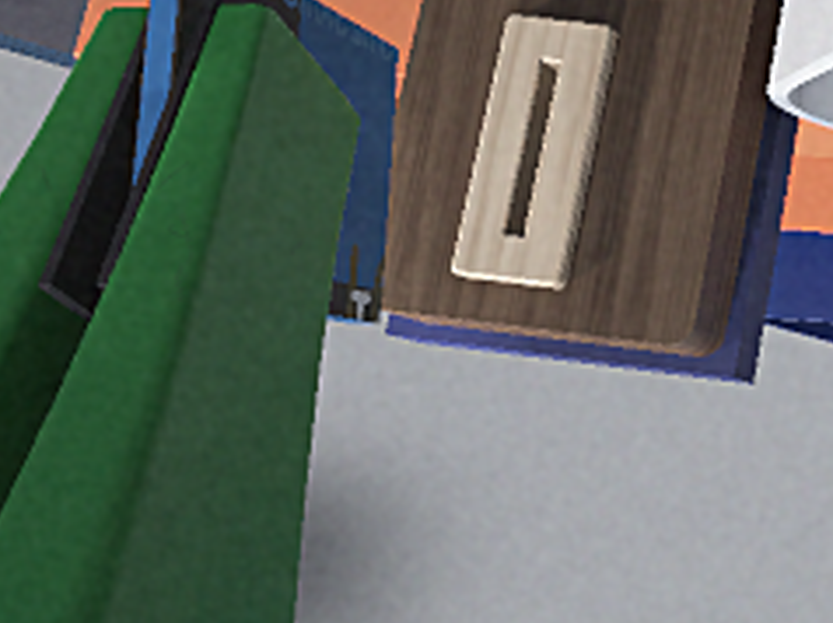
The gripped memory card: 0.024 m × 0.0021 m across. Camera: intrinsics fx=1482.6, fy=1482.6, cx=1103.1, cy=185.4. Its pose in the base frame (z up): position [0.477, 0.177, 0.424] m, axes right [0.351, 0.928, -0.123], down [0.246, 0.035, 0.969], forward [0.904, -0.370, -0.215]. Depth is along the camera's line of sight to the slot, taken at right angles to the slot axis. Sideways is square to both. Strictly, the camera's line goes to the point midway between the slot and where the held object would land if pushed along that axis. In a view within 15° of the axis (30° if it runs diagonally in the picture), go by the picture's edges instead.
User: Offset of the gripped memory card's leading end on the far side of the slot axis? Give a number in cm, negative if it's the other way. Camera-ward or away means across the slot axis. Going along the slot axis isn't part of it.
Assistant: -2.45
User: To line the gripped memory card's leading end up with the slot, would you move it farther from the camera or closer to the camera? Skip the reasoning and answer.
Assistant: Farther
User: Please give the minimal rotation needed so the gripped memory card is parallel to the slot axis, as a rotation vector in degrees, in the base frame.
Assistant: [-1, -2, 3]
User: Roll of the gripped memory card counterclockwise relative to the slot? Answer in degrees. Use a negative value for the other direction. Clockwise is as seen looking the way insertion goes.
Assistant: 8
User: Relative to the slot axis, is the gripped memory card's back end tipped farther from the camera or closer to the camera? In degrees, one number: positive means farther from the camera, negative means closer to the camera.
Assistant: -4
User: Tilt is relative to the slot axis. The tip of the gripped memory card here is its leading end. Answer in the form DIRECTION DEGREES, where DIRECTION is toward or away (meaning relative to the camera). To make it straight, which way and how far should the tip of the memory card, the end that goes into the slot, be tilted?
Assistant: toward 4
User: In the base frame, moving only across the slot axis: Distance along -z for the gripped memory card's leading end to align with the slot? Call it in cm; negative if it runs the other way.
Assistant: 1.92
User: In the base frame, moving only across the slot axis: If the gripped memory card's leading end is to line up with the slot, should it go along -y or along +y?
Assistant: -y
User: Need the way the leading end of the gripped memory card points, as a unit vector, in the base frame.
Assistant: [0.92, -0.38, -0.04]
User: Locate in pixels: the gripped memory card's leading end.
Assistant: [378, 184]
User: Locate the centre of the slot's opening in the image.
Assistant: [532, 146]
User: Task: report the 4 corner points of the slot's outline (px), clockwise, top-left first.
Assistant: [541, 59], [559, 61], [522, 235], [504, 233]
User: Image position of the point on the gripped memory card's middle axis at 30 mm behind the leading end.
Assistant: [172, 106]
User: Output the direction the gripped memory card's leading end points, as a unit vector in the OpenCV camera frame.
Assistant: [-0.03, 0.17, 0.98]
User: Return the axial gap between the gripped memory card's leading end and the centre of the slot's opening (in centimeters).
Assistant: 7.06 cm
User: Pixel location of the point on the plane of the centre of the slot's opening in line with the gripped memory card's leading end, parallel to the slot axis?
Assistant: [641, 302]
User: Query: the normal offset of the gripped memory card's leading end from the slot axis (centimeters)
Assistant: 2.69 cm
